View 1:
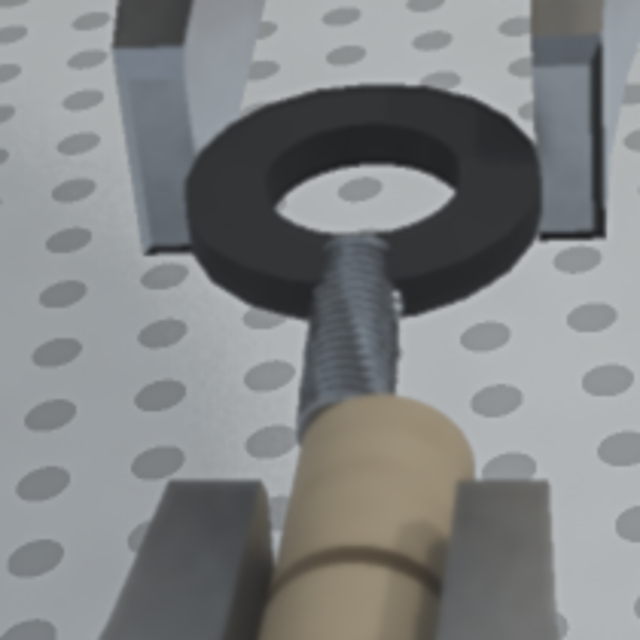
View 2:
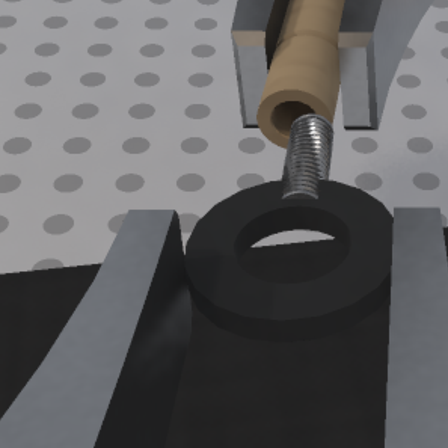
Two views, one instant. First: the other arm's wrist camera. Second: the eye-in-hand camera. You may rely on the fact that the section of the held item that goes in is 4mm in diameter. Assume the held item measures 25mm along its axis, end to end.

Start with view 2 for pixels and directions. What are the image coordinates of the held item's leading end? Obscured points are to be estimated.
[312, 131]
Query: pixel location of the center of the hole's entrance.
[294, 120]
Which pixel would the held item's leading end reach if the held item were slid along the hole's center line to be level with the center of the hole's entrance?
[315, 119]
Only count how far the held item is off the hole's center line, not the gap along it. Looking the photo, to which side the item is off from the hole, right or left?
Right
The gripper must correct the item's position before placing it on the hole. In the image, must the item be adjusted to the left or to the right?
To the left
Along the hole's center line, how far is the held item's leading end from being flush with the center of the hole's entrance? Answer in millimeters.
1.7 mm
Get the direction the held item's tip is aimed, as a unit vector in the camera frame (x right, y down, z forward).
[0.01, -0.46, 0.89]
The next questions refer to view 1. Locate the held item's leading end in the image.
[344, 436]
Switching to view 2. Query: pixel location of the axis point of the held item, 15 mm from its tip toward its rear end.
[296, 240]
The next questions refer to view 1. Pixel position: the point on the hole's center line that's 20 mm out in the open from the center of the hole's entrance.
[429, 201]
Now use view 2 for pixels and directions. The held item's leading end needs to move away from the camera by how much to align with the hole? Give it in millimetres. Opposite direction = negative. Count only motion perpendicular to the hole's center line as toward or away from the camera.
0.6
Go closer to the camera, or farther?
Farther.
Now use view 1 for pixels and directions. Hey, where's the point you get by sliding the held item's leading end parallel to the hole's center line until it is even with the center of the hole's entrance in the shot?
[338, 462]
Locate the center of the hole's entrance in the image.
[387, 466]
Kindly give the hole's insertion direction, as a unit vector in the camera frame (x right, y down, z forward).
[-0.01, 0.49, -0.87]
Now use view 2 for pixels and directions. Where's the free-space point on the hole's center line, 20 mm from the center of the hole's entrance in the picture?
[255, 281]
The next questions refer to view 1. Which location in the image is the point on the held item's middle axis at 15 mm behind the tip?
[363, 219]
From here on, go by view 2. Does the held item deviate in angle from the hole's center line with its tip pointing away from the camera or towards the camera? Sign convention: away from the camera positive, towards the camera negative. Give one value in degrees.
4
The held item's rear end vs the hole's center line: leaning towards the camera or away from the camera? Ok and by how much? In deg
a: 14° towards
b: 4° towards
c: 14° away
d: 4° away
b
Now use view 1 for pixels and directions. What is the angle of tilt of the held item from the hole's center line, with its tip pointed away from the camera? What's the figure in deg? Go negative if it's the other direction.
3
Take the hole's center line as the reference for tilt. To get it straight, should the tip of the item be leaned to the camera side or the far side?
Lean it 3° to the camera side.
